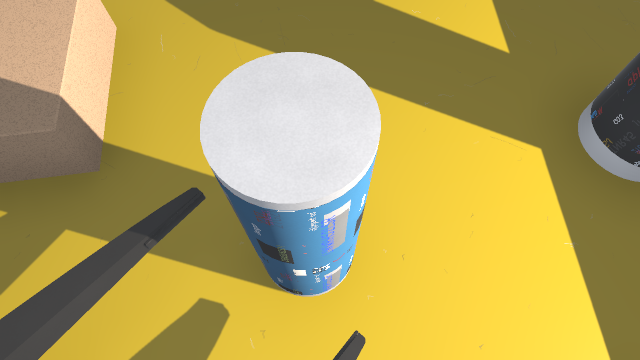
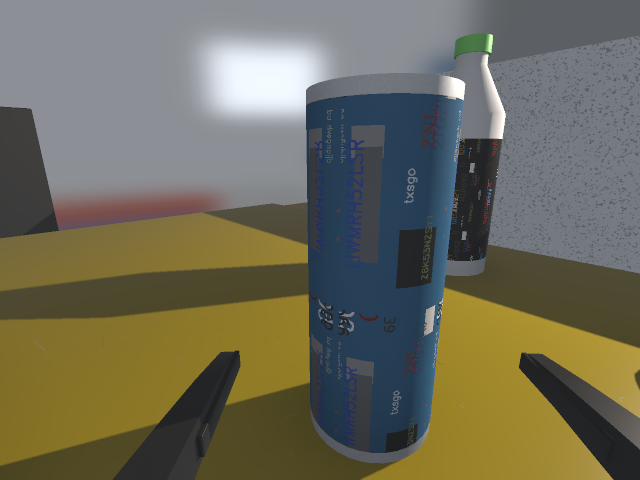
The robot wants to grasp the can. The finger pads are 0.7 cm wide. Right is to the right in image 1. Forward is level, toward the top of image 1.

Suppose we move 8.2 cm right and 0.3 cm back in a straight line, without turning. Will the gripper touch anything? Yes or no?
Yes
